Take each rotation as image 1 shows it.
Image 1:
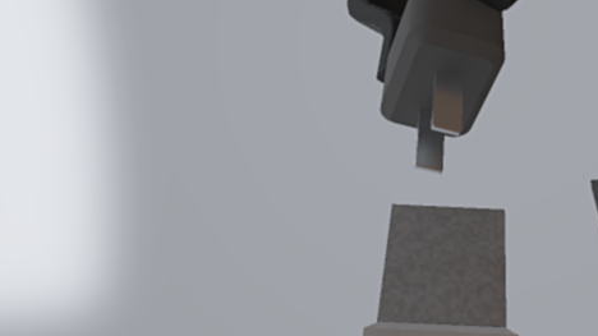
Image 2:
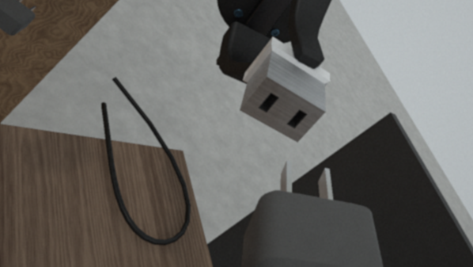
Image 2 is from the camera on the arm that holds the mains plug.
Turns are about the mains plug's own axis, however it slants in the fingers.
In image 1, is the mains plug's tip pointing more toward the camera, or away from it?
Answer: toward
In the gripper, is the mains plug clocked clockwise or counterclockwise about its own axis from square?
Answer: counterclockwise
